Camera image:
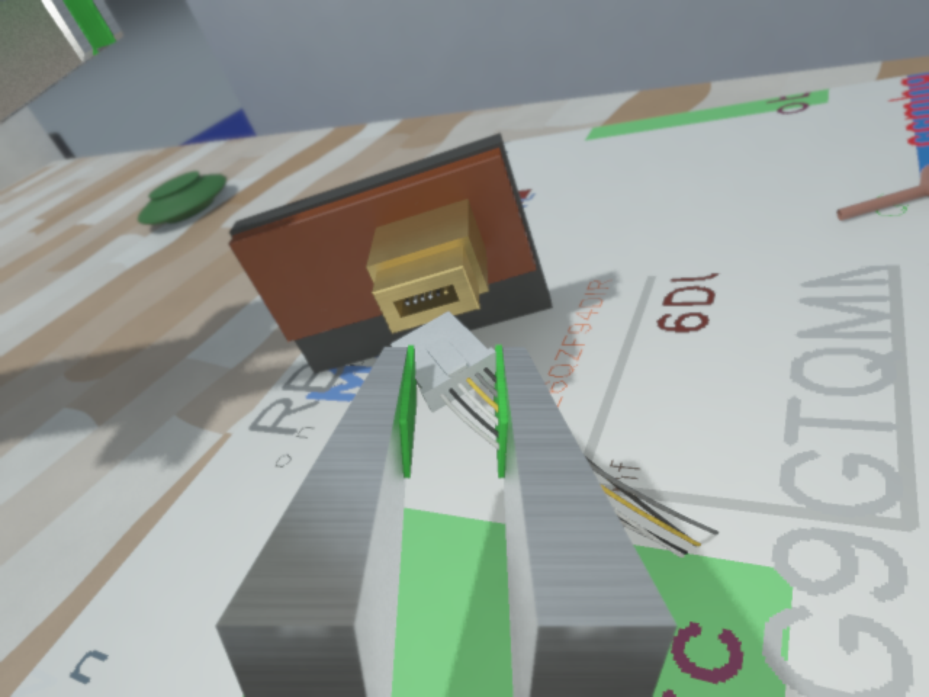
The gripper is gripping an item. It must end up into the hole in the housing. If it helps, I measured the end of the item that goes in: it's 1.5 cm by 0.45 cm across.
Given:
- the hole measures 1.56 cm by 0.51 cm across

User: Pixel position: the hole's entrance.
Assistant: [426, 301]
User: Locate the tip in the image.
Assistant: [423, 334]
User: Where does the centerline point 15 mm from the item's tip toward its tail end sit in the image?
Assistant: [447, 363]
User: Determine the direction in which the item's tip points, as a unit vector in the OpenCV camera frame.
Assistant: [-0.38, -0.41, 0.83]
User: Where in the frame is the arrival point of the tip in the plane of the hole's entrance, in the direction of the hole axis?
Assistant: [426, 301]
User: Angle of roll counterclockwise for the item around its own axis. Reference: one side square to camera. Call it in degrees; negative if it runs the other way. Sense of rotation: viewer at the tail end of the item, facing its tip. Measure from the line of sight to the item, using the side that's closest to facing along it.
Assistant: -12
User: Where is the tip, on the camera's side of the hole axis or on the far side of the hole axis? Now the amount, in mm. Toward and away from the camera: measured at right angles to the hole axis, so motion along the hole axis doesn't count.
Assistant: 0.1 mm to the camera's side
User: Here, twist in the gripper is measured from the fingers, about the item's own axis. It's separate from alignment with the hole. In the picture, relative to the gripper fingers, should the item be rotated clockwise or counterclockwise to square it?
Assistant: It should be rotated clockwise.
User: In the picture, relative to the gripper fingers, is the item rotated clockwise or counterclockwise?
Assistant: It's rotated counterclockwise.
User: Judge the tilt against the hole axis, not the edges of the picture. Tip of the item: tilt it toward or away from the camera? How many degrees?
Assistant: Toward, 13°
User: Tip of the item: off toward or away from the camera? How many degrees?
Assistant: Away, 13°
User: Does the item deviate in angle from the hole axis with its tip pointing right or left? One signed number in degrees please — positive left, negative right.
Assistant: 21
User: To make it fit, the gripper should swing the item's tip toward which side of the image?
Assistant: Right
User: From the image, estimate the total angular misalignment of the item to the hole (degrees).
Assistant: 25
